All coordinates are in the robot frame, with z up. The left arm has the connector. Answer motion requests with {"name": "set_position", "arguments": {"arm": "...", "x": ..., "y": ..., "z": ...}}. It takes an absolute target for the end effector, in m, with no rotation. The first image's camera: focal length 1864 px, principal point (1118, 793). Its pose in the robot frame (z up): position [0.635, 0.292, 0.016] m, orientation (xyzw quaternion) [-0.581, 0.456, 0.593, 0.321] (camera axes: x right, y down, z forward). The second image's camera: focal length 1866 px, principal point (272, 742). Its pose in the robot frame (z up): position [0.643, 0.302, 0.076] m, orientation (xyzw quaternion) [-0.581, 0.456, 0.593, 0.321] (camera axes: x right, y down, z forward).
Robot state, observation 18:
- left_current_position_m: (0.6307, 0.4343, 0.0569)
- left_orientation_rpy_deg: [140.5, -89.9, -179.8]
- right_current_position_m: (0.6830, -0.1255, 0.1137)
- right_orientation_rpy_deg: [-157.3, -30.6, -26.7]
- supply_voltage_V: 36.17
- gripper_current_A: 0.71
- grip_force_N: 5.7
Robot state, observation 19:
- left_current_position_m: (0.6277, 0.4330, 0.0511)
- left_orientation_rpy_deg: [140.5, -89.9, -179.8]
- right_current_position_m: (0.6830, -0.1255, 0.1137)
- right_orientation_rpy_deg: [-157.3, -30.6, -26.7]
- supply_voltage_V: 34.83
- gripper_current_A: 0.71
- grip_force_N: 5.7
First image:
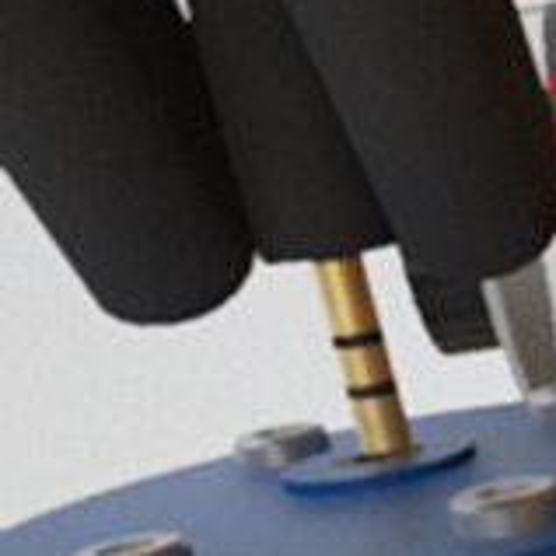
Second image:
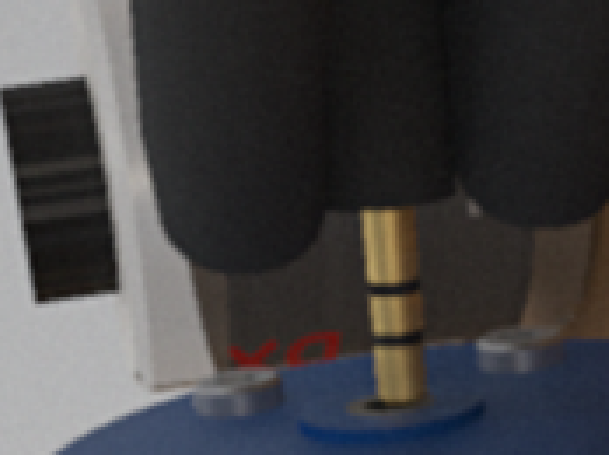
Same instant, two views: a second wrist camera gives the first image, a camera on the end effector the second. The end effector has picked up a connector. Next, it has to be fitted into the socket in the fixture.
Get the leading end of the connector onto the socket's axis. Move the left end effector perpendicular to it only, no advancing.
{"name": "set_position", "arguments": {"arm": "left", "x": 0.6277, "y": 0.4333, "z": 0.0520}}
